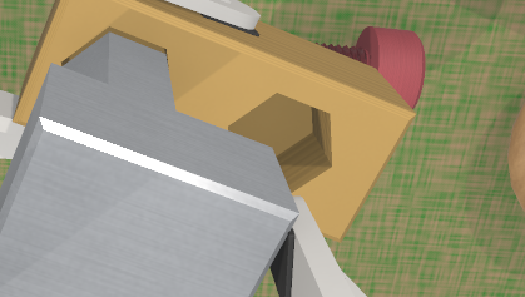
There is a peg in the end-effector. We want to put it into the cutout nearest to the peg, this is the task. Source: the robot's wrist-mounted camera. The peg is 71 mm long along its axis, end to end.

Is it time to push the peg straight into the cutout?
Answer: Yes. It's lined up and straight, so guide it straight in.
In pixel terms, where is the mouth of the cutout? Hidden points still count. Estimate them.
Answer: (117, 84)
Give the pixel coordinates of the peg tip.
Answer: (117, 88)
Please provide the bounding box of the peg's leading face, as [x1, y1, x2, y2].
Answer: [62, 34, 171, 140]
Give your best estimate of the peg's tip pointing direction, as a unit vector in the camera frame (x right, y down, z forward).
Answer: [-0.01, -0.37, 0.93]
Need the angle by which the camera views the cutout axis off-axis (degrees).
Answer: 21°
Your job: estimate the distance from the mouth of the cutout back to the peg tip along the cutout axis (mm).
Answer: 3 mm
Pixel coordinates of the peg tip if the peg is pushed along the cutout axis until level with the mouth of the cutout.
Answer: (117, 83)
